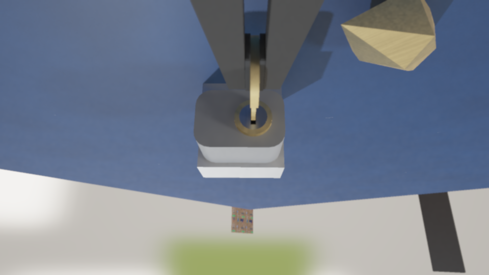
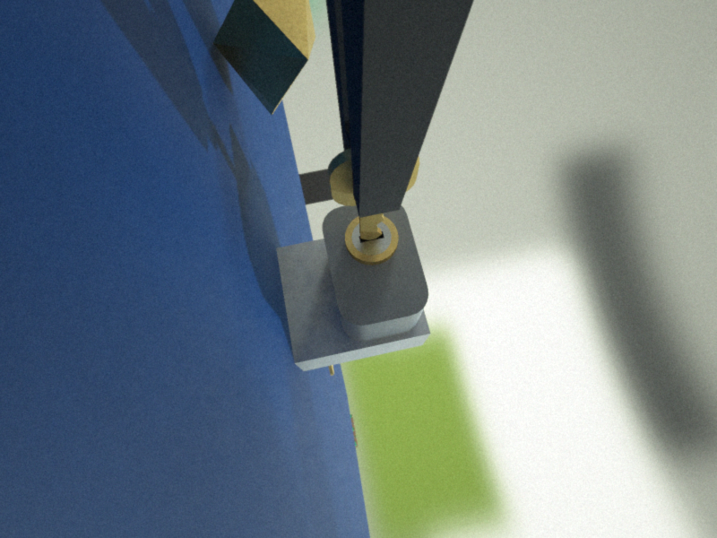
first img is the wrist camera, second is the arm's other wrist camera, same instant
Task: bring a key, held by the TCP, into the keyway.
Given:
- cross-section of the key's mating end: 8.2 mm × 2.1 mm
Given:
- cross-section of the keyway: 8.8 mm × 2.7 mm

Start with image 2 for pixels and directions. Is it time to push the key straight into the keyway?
Yes. It's lined up and straight, so slide it straight in.
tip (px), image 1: (253, 116)
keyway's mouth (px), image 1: (253, 116)
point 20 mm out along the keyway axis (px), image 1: (253, 97)
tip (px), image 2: (371, 236)
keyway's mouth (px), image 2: (371, 237)
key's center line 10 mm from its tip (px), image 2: (371, 224)
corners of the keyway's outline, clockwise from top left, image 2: (358, 236), (382, 231), (384, 237), (360, 242)
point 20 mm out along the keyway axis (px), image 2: (372, 210)
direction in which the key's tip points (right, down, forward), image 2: [0.02, 0.35, 0.94]
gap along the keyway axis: 0.2 mm
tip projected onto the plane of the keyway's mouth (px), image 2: (371, 237)
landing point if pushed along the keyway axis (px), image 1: (253, 116)
